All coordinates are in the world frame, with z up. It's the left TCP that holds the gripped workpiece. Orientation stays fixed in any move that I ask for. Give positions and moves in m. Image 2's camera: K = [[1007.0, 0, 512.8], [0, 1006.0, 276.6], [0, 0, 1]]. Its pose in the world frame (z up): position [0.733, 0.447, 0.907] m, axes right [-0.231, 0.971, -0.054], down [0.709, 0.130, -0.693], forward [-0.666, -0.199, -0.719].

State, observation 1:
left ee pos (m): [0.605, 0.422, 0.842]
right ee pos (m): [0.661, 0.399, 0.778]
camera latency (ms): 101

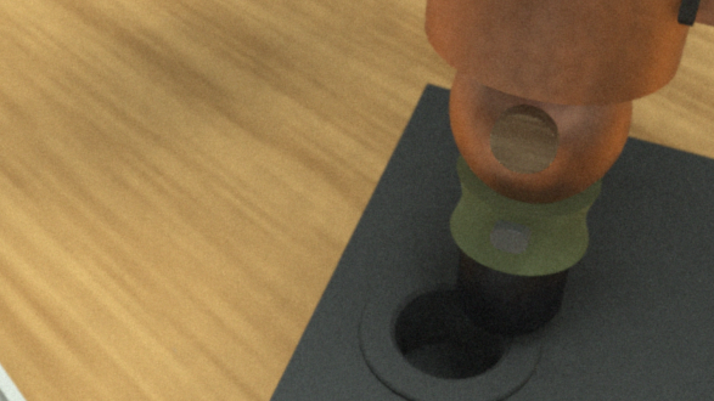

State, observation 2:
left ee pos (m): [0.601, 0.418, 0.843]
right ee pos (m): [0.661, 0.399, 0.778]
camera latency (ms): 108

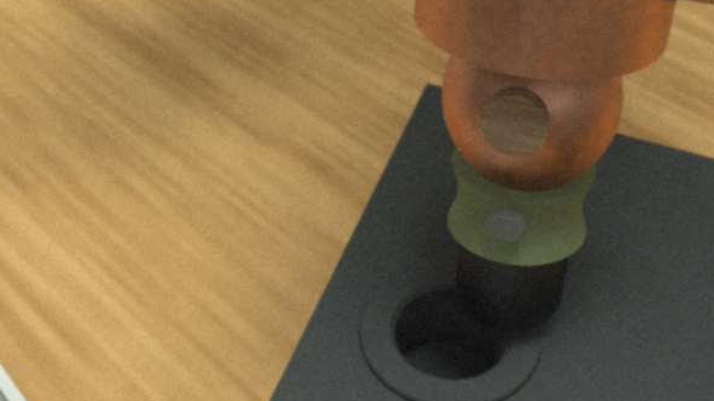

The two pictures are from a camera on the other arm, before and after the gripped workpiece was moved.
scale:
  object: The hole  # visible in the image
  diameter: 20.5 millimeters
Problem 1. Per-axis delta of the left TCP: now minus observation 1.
[-0.004, -0.004, 0.001]
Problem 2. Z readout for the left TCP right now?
0.843 m
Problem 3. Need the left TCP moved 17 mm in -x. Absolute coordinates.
[0.584, 0.418, 0.843]
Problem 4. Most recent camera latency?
108 ms
